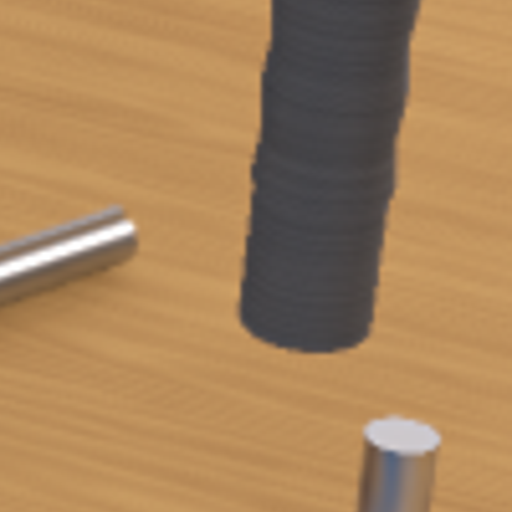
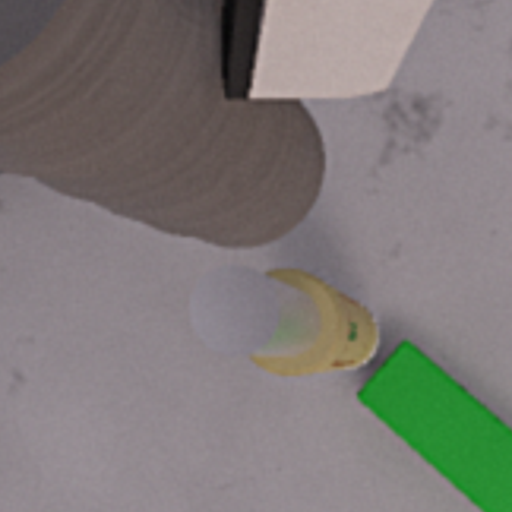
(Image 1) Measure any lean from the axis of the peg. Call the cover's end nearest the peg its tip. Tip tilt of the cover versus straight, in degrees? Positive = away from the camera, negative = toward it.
+2°
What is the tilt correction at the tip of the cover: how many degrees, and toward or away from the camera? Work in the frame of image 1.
2° toward the camera
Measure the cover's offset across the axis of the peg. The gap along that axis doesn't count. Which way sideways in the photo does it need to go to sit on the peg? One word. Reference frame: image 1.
right
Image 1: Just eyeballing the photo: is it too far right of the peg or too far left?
It's too far left.
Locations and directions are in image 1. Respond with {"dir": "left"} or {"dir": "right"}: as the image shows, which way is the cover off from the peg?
{"dir": "left"}
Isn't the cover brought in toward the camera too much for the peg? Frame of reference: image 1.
Yes
